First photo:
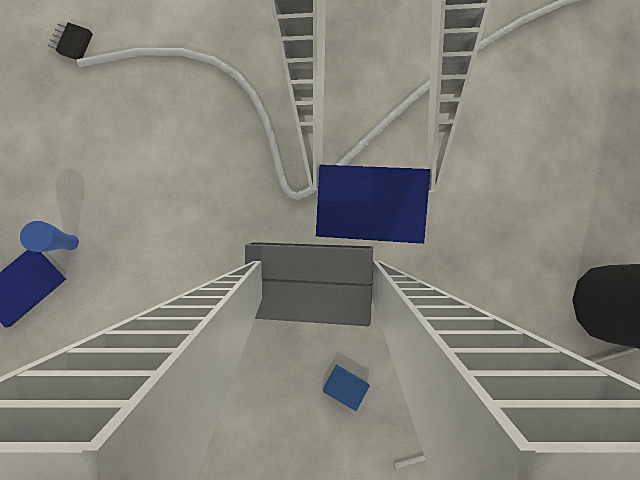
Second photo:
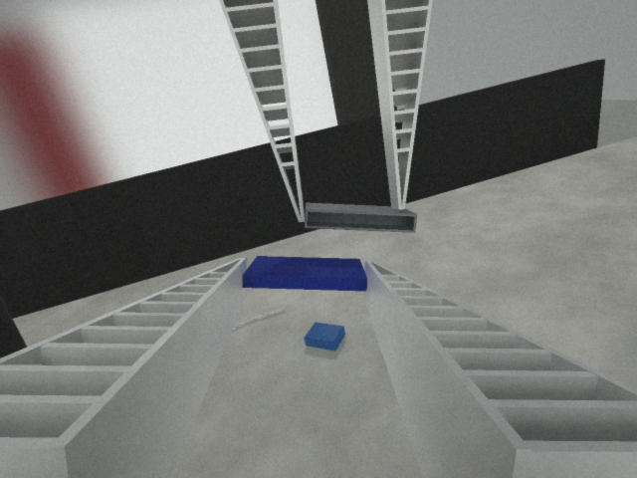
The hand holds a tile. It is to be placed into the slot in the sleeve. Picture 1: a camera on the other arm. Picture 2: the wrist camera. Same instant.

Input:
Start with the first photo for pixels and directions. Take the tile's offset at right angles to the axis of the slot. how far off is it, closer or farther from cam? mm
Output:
farther, 19.3 mm

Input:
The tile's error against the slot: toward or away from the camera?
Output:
Away

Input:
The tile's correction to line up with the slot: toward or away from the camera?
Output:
Toward

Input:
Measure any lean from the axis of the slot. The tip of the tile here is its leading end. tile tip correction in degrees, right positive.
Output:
2

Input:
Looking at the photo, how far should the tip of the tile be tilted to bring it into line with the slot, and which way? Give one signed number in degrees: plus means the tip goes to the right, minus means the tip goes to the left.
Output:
2°

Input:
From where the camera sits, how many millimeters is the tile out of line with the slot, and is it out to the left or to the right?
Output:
28.0 mm, to the right
